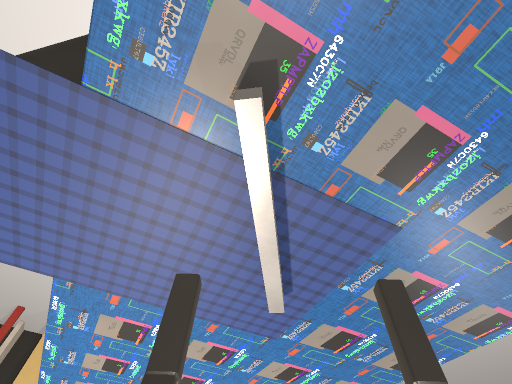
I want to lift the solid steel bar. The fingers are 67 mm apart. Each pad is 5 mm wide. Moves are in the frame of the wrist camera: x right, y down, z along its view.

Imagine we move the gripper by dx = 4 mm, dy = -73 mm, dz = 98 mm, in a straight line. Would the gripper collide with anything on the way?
No
